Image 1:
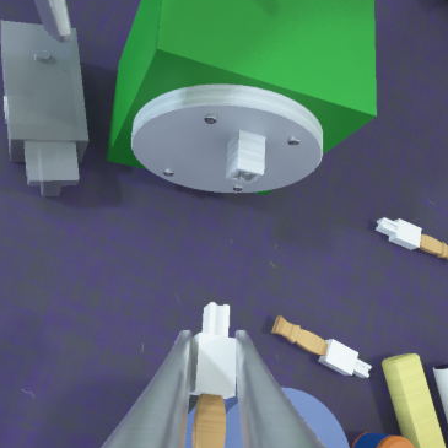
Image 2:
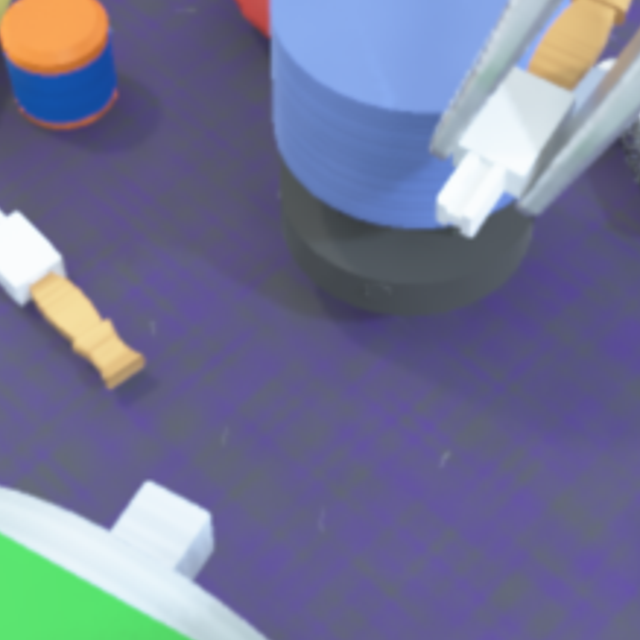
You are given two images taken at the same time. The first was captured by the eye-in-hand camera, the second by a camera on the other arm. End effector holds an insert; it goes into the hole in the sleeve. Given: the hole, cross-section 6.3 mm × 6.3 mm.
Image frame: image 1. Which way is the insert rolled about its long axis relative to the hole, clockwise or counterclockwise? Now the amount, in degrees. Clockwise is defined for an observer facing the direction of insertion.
Unclear from this view: probably between 3° clockwise and 26° counterclockwise. A closer look or another angle would help.

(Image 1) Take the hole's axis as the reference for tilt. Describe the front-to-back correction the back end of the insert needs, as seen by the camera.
Leaning away from the camera

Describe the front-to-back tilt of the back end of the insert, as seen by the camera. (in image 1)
Leaning toward the camera

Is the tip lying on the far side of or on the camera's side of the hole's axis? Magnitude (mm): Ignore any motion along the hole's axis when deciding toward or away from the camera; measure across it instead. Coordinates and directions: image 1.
camera's side, 22.1 mm

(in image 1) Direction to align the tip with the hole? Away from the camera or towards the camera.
away

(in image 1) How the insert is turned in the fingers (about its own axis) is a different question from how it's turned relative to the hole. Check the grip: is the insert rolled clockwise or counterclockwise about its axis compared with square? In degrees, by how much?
Unclear from this view: probably between 43° clockwise and 14° clockwise. I'd look again from closer, or from another side.

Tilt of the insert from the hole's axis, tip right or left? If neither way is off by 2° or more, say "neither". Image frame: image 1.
neither
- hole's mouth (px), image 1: x=244, y=176
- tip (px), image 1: x=216, y=306
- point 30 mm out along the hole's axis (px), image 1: x=240, y=260
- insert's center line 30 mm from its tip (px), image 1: x=209, y=418
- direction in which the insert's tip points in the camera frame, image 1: [0.06, -0.91, 0.40]
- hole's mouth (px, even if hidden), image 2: x=182, y=513
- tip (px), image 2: x=454, y=219
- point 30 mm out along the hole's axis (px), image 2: x=293, y=351
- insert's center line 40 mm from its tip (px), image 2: x=593, y=14
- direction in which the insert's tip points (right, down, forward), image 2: [-0.55, 0.78, -0.31]
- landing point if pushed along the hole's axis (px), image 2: x=270, y=498
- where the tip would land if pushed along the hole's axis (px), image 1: x=226, y=145

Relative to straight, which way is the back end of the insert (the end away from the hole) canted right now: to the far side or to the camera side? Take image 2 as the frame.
Camera side

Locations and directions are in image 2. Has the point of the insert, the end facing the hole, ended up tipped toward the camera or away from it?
Away from it
